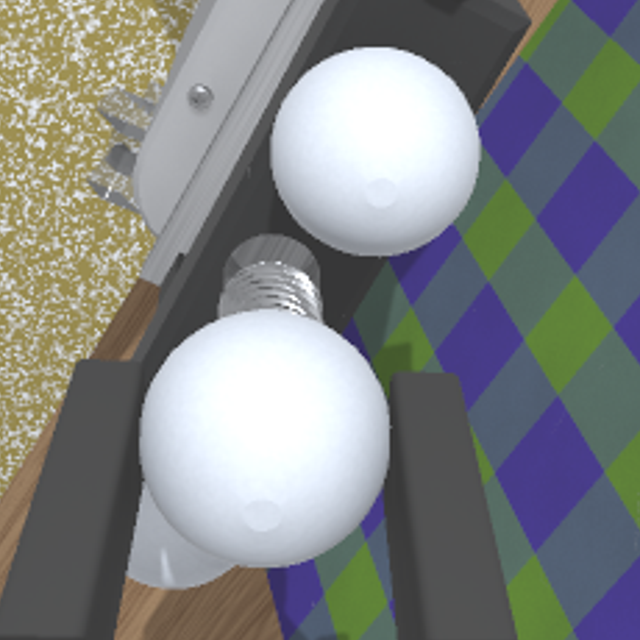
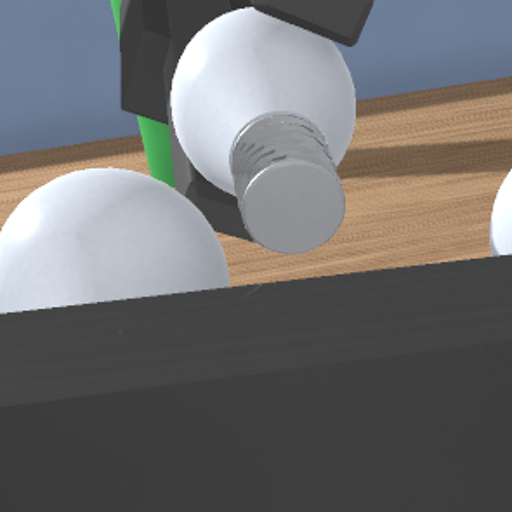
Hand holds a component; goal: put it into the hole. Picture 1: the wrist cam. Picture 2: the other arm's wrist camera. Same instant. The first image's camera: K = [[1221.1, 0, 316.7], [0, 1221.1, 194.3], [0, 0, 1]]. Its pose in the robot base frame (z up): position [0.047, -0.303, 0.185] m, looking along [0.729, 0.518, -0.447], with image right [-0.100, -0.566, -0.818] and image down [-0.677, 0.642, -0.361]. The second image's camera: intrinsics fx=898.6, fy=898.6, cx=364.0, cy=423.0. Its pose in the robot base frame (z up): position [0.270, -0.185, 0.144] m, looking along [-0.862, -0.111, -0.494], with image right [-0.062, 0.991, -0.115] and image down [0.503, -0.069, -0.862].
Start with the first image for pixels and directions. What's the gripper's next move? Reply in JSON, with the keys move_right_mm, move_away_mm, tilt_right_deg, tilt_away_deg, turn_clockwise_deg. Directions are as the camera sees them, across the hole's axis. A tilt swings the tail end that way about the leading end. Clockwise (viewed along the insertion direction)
{"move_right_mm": 0.0, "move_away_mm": 8.4, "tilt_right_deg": 0, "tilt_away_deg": 0, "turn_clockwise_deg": 0}
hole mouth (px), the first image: (271, 278)
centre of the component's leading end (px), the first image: (271, 305)
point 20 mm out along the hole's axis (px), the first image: (269, 343)
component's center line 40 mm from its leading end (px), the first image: (263, 487)
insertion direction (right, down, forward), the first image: [-0.01, -0.39, 0.92]
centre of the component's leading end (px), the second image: (294, 210)
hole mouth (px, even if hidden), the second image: (394, 340)
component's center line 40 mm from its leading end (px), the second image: (257, 82)
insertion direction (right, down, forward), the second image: [0.20, 0.68, -0.71]
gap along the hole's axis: 24.2 mm
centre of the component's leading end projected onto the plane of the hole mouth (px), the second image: (327, 323)
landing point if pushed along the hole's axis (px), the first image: (274, 229)
